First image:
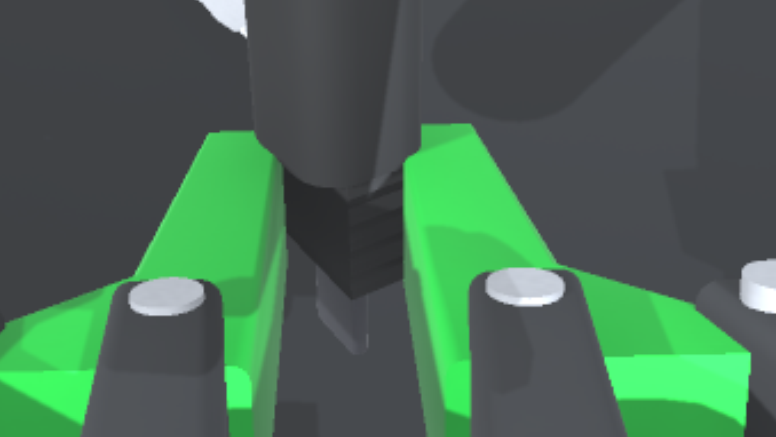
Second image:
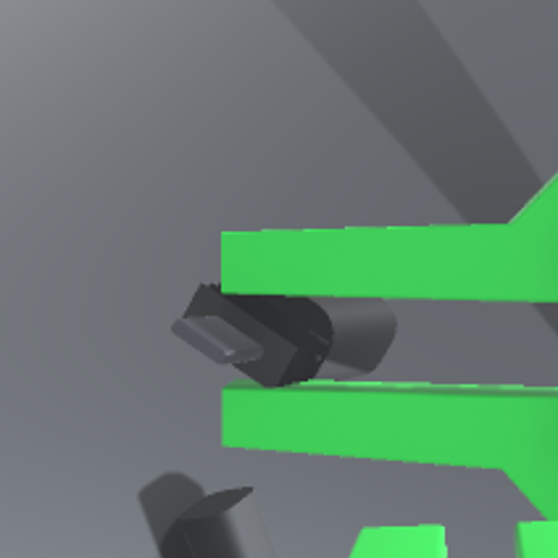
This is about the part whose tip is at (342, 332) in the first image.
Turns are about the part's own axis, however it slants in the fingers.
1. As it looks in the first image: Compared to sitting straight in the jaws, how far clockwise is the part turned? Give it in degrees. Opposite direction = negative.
-30
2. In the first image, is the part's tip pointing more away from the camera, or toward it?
Away
